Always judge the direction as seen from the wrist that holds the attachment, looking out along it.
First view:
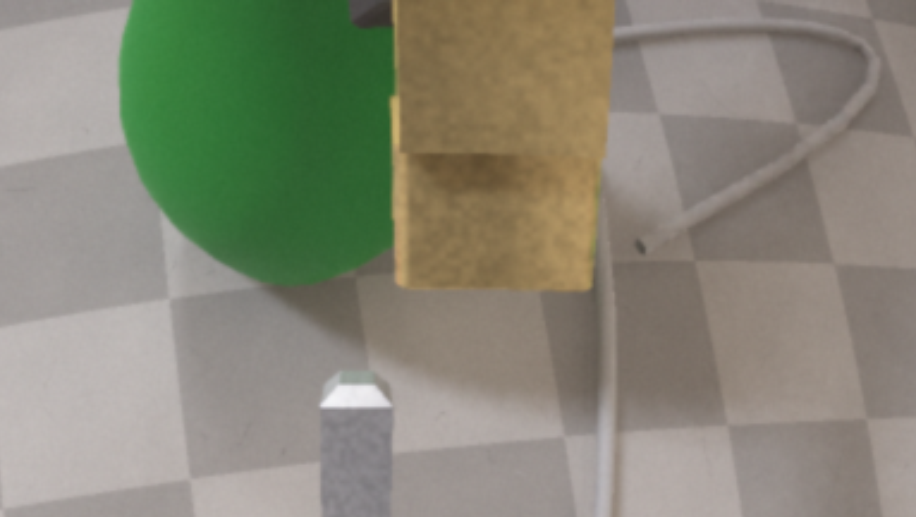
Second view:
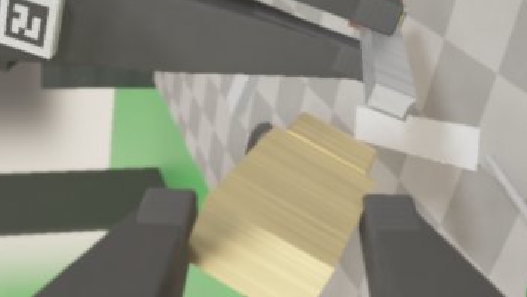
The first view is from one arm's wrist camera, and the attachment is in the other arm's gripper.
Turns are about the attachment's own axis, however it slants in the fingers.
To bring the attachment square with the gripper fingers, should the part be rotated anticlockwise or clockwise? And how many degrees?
anticlockwise, 21°
